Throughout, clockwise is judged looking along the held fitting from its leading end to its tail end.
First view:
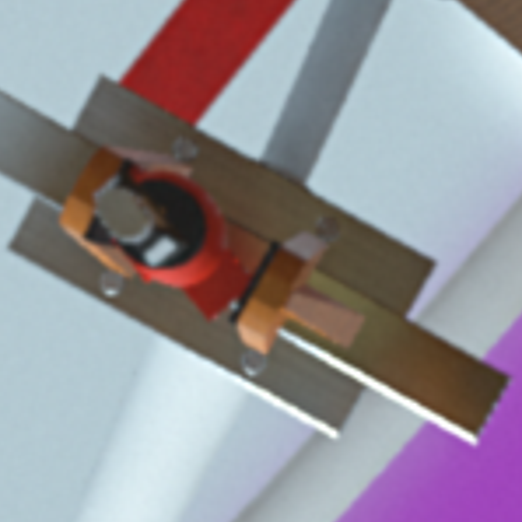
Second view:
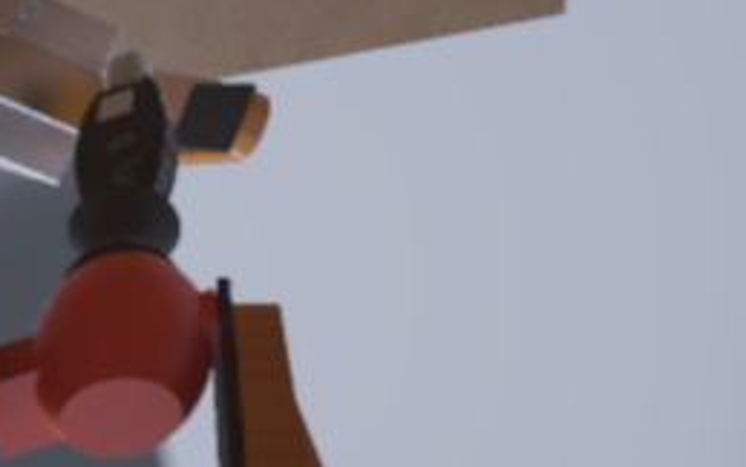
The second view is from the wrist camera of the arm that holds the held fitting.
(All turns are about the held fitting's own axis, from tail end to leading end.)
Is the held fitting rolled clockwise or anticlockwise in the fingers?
clockwise
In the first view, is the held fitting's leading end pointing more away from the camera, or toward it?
toward
